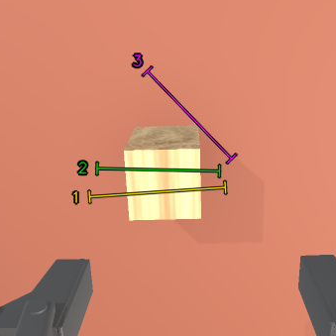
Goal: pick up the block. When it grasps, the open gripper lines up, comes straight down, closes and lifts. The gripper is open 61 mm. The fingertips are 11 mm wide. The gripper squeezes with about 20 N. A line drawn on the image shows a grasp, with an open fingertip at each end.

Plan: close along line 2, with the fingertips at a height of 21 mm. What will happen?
It's held firmly, and lifts cleanly.
